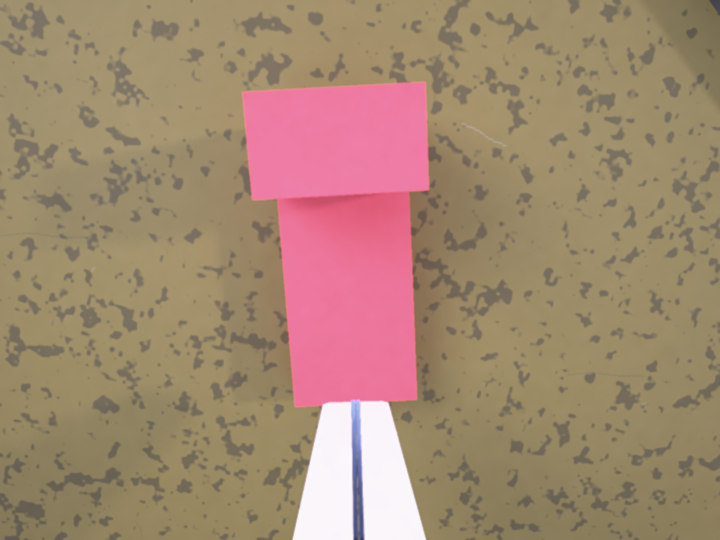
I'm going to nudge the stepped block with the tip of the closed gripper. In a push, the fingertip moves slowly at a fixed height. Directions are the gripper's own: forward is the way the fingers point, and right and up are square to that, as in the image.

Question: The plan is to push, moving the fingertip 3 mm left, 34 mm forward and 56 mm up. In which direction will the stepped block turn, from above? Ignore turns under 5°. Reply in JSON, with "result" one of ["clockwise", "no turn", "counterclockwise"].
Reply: {"result": "no turn"}

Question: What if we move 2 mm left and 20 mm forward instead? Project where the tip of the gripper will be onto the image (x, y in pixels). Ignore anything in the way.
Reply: [349, 350]
